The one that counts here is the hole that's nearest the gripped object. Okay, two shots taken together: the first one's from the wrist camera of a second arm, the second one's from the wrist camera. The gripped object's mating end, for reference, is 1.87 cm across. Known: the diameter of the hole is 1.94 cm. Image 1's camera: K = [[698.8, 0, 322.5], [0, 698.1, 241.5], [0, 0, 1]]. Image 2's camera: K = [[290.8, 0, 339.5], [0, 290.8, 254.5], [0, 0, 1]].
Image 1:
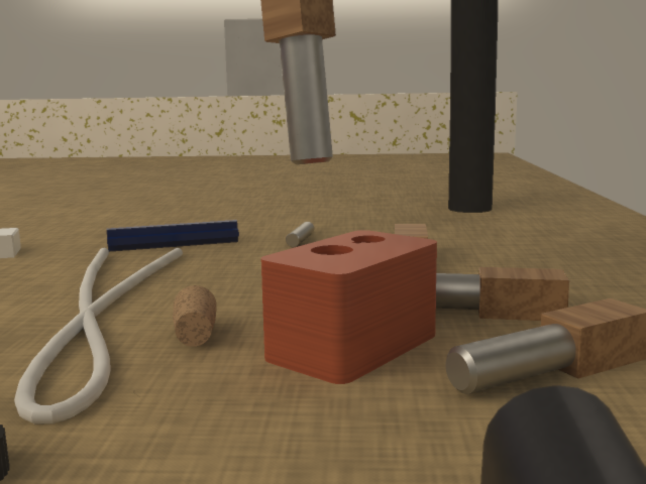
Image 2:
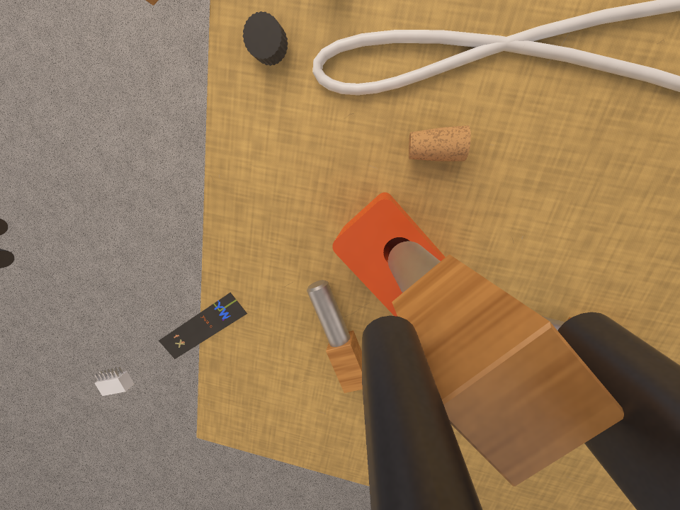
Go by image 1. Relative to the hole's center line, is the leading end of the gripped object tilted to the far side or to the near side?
Near side

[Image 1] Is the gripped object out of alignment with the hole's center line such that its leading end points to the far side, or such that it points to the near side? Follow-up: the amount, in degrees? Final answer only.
Near side, 7°

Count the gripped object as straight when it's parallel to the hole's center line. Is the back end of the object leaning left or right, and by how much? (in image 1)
Left, 4°
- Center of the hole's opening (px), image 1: [331, 249]
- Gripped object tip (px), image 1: [312, 163]
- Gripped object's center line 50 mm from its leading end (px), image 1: [301, 47]
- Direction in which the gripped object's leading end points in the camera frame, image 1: [0.09, 0.99, 0.10]
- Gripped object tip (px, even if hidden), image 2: [406, 259]
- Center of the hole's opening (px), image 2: [399, 252]
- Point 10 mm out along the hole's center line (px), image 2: [400, 257]
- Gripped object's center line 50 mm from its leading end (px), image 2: [438, 298]
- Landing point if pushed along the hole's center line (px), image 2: [401, 239]
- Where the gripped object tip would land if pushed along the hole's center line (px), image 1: [313, 250]
